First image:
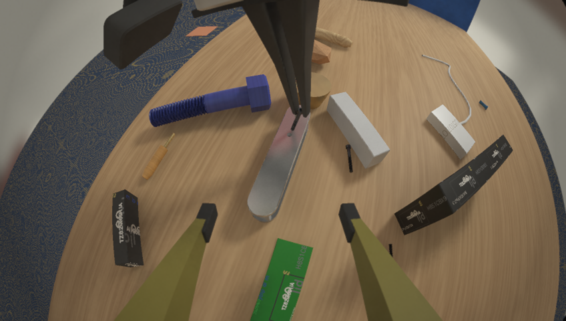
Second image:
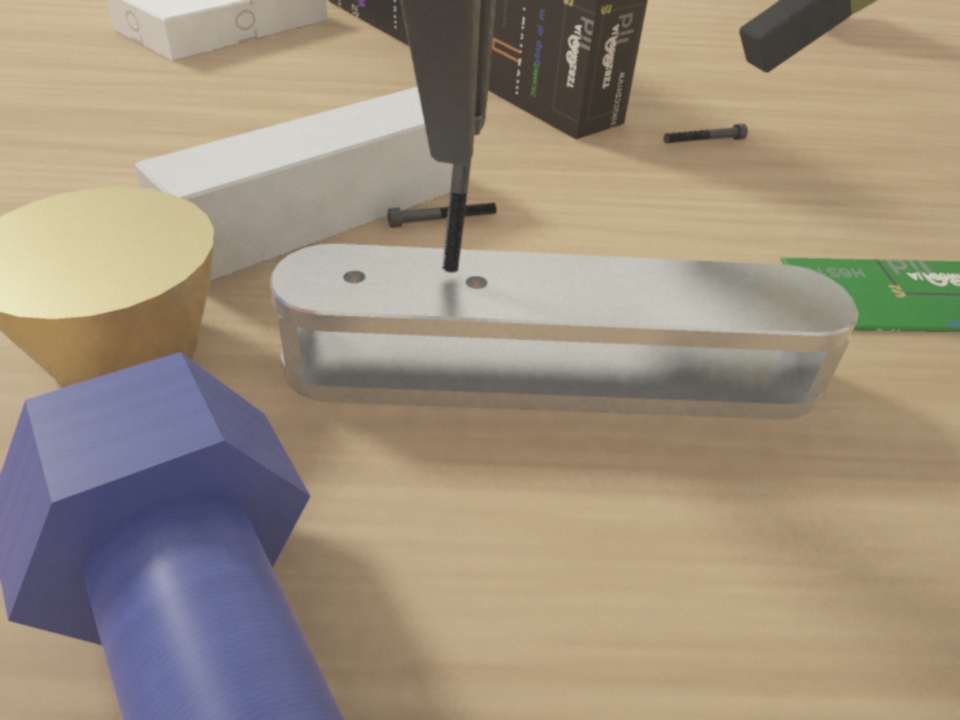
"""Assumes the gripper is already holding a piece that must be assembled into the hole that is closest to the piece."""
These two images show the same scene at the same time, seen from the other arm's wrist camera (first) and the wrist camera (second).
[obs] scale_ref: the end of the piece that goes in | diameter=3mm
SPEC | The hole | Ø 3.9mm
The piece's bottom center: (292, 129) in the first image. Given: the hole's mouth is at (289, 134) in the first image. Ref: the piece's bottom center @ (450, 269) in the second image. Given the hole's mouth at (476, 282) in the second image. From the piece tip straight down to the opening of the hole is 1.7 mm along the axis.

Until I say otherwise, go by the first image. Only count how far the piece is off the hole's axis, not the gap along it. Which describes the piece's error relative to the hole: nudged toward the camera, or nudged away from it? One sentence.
It's nudged away from the camera.

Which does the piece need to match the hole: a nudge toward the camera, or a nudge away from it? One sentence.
It needs a nudge toward the camera.

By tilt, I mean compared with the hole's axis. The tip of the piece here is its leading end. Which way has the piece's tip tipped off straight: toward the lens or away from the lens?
Away from the lens, by 7°.

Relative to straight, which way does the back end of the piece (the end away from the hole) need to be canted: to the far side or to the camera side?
Far side

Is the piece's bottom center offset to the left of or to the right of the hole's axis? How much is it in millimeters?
right, 2.2 mm

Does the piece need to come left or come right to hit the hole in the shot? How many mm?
Left, 2.2 mm

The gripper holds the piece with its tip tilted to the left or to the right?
The tip is tilted to the left.

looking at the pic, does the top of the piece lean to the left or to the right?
right
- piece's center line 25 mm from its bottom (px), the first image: (300, 110)
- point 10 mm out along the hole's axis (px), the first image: (289, 126)
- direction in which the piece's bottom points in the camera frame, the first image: [-0.16, 0.37, 0.91]
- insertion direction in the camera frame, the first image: [0.02, 0.50, 0.87]
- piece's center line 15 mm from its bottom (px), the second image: (459, 183)
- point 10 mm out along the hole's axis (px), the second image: (479, 232)
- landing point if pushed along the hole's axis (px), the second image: (449, 277)
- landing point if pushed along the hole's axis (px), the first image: (292, 130)

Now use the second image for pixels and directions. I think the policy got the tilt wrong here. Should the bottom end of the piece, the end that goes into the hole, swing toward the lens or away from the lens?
away
